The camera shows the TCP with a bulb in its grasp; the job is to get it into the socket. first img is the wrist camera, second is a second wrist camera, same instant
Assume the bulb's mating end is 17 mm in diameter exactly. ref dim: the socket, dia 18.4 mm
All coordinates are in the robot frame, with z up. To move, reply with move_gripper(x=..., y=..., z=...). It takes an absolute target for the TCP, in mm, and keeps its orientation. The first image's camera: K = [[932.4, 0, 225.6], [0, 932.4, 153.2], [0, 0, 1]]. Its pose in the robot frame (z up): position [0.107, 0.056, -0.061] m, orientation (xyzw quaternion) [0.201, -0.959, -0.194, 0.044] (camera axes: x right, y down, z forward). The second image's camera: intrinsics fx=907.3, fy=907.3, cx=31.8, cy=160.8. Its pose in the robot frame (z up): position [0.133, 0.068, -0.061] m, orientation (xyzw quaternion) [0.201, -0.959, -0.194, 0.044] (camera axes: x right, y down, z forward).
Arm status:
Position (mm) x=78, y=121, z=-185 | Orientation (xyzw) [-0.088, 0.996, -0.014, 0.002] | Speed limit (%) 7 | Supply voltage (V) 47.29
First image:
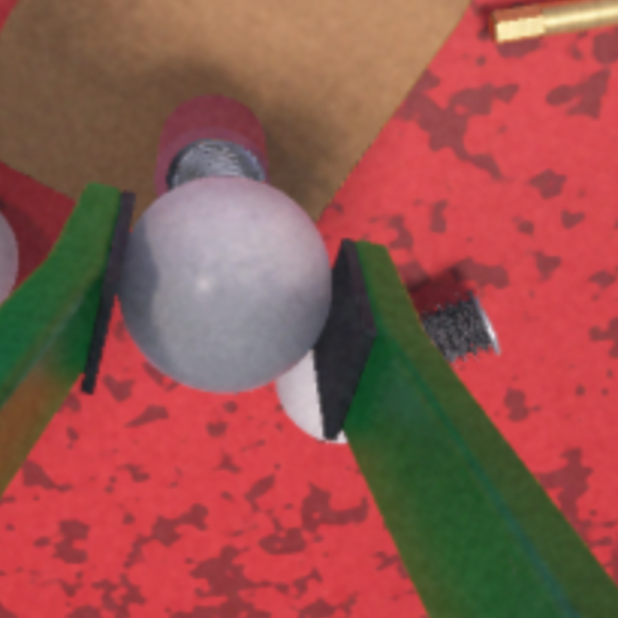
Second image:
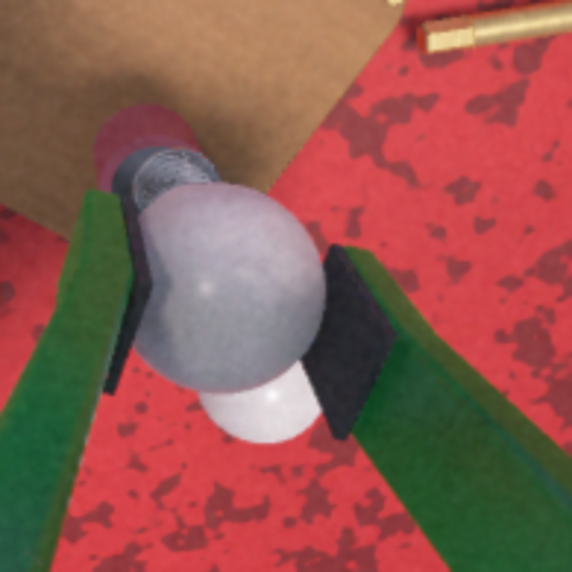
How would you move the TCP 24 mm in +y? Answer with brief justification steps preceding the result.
Now at x=78, y=121, z=-185
Move by x=0, y=24, z=0
x: 78 + 0 = 78
y: 121 + 24 = 145
z: -185 + 0 = -185
So: move_gripper(x=78, y=145, z=-185)
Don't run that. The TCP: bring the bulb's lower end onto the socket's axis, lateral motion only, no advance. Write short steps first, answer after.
Now at x=78, y=121, z=-185
Move by x=-1, y=7, z=0
x: 78 - 1 = 77
y: 121 + 7 = 128
z: -185 + 0 = -185
So: move_gripper(x=77, y=128, z=-185)
